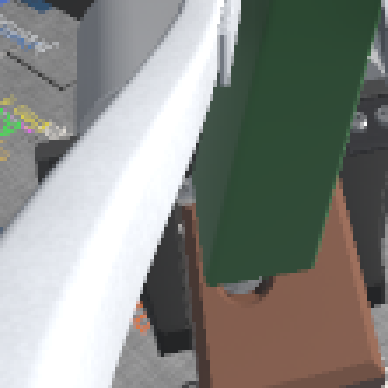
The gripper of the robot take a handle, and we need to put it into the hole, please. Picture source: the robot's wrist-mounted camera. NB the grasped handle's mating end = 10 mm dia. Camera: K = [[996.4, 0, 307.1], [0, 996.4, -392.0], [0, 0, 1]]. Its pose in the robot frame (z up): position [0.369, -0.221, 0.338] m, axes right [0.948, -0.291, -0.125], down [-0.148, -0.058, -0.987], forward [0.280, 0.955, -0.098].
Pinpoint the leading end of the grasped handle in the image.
[239, 268]

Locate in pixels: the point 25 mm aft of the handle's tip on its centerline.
[254, 210]

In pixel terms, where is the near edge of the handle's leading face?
[239, 294]

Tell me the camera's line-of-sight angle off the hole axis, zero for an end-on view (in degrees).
22

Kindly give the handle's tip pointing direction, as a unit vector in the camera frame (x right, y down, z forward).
[-0.15, 0.82, 0.55]

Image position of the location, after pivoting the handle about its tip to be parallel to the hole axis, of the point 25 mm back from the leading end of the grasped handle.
[239, 209]

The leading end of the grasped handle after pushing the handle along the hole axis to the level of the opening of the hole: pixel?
[239, 278]

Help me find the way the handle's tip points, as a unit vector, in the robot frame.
[-0.11, 0.52, -0.85]

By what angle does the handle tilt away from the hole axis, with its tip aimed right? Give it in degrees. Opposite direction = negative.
-7

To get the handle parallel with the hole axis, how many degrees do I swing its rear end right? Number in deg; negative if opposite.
-7

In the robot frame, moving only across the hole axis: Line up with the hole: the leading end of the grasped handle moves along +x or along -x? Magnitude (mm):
1 mm +x

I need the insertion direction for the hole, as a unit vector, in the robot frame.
[0.00, 0.49, -0.87]

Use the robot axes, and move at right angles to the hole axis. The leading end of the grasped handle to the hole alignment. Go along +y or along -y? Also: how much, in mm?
1 mm +y

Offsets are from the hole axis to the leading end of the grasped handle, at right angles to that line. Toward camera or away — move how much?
1 mm away from the camera.

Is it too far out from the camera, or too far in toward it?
Too far in toward the camera, 1 mm.

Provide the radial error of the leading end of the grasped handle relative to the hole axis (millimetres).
2
